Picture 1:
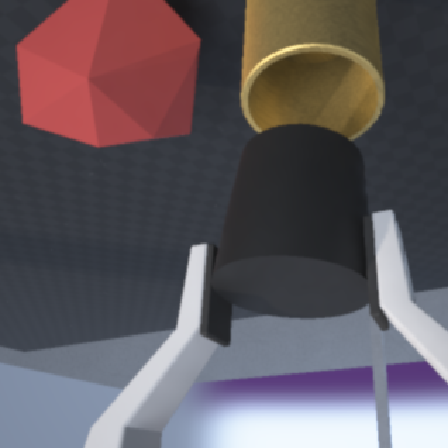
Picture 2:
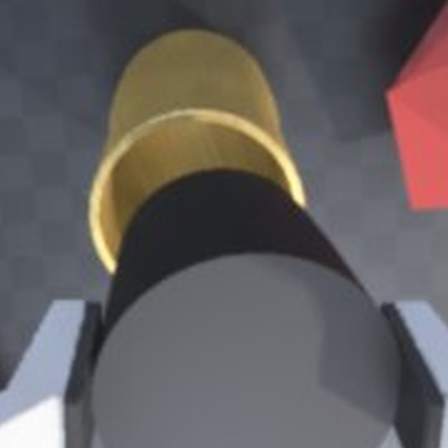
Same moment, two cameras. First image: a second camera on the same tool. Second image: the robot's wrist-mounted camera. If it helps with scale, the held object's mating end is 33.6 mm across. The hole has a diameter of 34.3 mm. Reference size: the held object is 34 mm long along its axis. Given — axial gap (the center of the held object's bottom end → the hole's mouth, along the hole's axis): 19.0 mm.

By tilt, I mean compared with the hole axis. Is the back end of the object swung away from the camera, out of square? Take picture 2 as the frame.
Yes
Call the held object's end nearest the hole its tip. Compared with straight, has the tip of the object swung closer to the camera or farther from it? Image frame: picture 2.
closer
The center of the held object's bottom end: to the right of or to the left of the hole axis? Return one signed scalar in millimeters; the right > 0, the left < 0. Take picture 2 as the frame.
2.9
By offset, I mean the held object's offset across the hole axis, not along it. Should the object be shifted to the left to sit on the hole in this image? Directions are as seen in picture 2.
Yes
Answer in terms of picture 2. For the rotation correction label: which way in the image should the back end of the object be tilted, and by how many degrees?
Left, 4°
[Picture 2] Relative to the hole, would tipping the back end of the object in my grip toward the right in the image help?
No
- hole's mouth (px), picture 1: (312, 105)
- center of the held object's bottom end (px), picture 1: (302, 166)
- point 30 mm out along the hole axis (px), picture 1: (314, 202)
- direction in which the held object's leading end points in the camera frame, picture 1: [0.07, -0.91, 0.41]
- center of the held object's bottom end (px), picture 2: (218, 262)
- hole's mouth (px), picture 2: (197, 216)
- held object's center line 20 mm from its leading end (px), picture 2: (234, 331)
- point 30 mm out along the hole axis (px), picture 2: (200, 294)
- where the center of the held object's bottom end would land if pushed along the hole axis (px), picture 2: (214, 217)
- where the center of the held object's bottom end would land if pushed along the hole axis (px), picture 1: (301, 107)
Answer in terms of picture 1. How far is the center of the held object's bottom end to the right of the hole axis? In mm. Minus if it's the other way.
-2.9
